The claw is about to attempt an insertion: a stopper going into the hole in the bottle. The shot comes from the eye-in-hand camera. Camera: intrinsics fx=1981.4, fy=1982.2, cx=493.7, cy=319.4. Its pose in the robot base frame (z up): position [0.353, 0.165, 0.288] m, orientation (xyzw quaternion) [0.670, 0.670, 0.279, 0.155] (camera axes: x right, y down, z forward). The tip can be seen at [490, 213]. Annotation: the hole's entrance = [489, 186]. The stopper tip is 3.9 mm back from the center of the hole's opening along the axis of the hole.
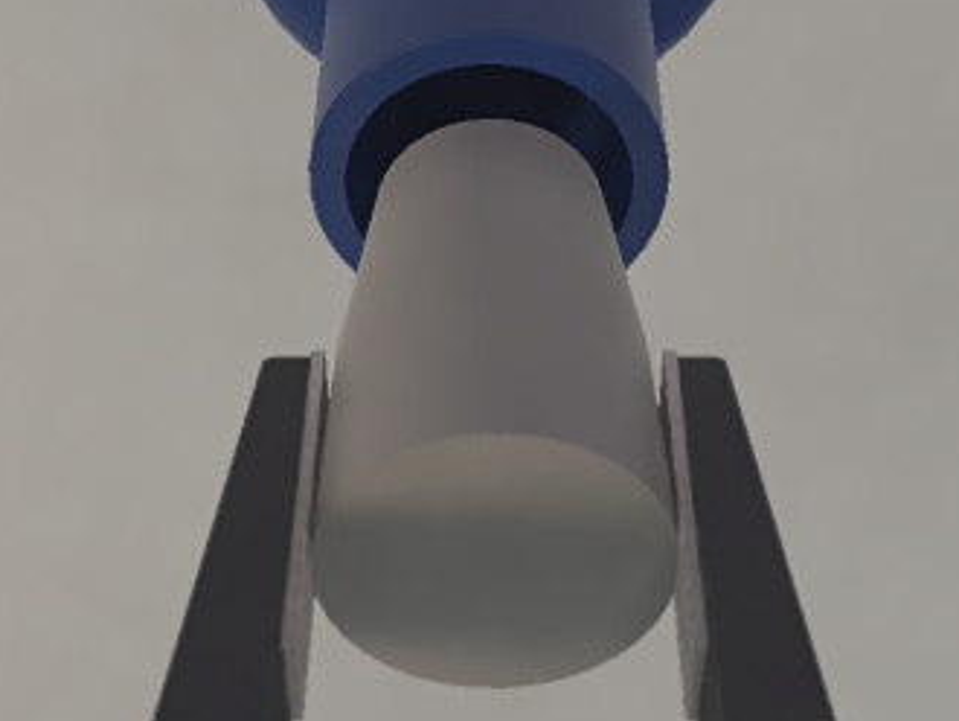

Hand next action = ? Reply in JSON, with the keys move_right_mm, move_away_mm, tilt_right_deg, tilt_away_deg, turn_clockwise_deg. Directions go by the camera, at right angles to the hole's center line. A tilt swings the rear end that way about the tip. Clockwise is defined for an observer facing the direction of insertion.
{"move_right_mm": -0.1, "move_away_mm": 0.0, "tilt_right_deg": 0, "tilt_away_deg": 0, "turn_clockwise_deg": 0}
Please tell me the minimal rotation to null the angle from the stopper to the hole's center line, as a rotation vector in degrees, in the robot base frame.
[0, 0, 0]
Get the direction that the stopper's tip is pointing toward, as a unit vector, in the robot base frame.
[-0.08, 0.15, -0.99]
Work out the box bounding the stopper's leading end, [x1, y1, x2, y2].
[376, 119, 603, 300]
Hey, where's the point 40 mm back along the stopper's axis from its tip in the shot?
[495, 562]
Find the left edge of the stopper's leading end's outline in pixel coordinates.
[376, 214]
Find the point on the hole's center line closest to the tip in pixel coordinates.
[489, 213]
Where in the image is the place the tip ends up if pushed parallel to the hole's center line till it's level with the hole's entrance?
[490, 186]
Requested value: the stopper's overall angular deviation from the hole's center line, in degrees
0°
